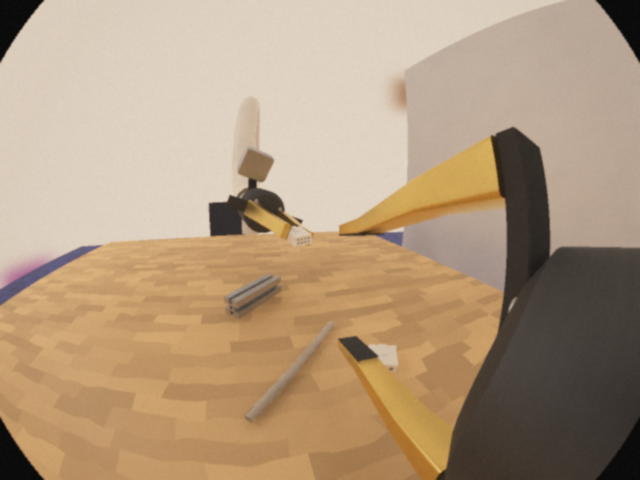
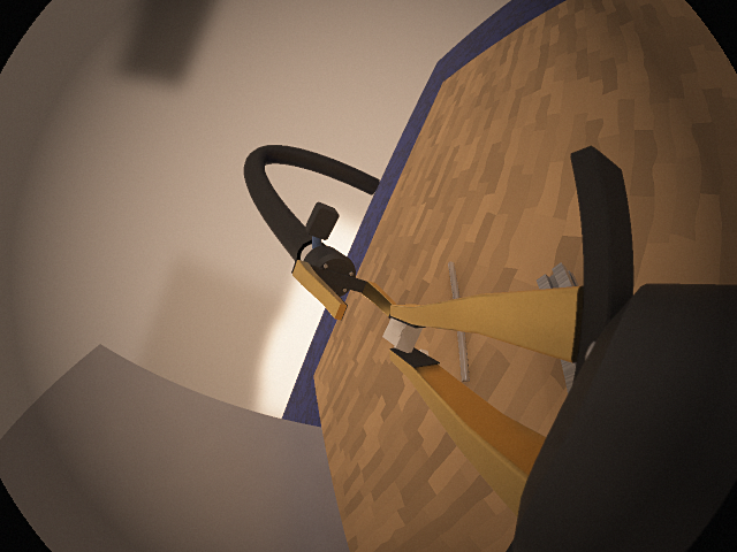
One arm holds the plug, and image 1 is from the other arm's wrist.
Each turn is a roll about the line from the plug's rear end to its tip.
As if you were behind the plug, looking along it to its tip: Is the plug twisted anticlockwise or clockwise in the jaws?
Clockwise

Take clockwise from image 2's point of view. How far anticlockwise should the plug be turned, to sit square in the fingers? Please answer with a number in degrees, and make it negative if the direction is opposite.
+26
